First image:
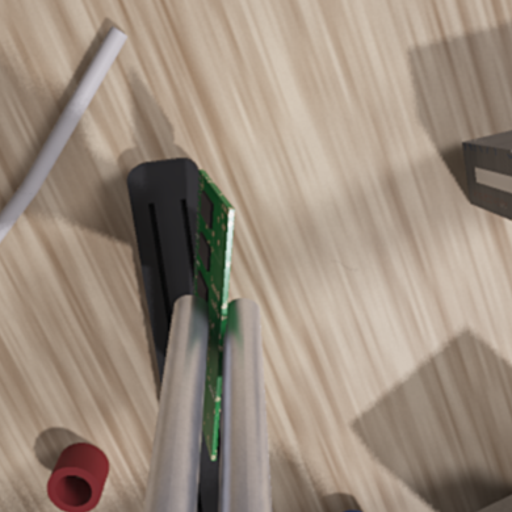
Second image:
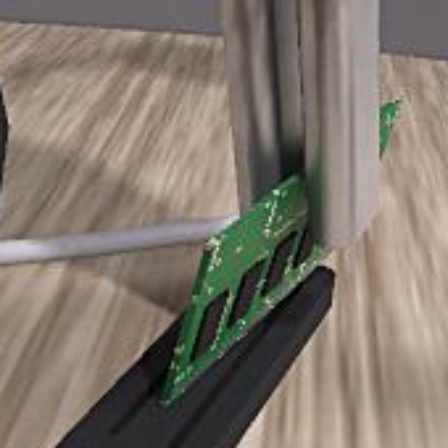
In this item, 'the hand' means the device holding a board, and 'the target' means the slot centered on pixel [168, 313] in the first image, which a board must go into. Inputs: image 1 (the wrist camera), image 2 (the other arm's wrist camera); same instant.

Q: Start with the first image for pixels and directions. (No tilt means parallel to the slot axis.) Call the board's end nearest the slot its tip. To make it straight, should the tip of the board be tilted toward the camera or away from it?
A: The tip should be tilted 5° away from the camera.

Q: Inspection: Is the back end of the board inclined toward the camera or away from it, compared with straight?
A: The back end is inclined 5° away from the camera.

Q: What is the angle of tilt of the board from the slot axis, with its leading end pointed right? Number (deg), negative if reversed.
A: -16

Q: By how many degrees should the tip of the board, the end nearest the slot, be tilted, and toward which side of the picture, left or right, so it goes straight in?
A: 16° to the right

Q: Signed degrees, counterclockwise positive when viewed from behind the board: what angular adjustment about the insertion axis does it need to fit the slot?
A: +10

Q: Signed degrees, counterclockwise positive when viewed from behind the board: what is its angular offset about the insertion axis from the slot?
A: -10

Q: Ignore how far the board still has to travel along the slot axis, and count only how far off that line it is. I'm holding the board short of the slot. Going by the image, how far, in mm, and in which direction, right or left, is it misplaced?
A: 7.3 mm, right

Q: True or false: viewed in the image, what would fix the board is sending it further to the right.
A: False

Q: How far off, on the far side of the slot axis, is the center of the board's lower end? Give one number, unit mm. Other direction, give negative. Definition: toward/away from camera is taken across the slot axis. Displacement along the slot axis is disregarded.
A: -16.5
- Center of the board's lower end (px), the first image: (195, 284)
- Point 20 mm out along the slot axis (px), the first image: (161, 337)
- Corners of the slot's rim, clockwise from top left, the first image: (148, 207), (154, 206), (186, 410), (181, 410)
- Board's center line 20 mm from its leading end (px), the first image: (207, 313)
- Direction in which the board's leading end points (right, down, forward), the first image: [-0.19, -0.36, 0.91]
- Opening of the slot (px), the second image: (193, 342)
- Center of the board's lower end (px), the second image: (269, 307)
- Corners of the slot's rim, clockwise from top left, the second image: (248, 274), (257, 276), (120, 432), (109, 429)
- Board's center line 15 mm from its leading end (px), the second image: (287, 253)
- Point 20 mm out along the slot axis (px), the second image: (199, 256)
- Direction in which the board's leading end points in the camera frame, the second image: [-0.21, 0.72, 0.66]
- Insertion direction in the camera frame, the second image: [-0.06, 0.88, 0.47]
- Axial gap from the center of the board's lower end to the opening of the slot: 6.0 mm
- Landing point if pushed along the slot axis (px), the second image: (266, 331)
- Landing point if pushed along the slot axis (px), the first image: (196, 278)

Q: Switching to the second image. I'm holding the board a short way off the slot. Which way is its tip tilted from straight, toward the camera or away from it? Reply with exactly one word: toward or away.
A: away

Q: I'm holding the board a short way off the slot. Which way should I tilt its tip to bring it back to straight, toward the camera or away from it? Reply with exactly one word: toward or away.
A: toward
